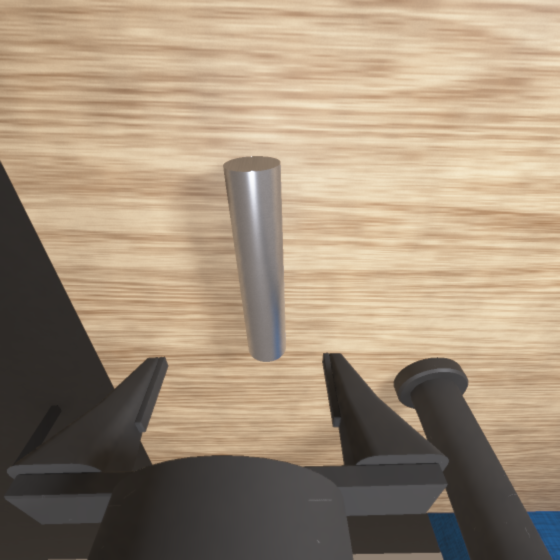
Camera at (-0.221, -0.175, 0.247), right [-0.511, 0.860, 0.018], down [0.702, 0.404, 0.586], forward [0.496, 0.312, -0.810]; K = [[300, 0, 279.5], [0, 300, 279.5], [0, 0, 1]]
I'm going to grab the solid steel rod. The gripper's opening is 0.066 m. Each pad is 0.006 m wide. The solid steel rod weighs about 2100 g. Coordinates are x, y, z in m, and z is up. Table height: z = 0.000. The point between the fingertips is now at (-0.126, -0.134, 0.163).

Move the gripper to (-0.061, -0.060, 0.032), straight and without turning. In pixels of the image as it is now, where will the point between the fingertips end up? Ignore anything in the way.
(293, 313)

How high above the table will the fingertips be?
0.032 m

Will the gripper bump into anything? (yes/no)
yes

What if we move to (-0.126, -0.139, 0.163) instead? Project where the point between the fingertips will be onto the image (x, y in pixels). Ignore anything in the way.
(235, 355)

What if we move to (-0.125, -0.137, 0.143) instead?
(243, 324)

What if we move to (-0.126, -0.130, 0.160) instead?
(254, 357)

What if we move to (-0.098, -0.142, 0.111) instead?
(219, 311)

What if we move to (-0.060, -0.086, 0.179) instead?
(268, 480)

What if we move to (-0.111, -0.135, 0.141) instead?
(234, 341)

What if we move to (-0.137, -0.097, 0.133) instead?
(323, 324)

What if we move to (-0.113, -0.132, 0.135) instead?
(241, 331)
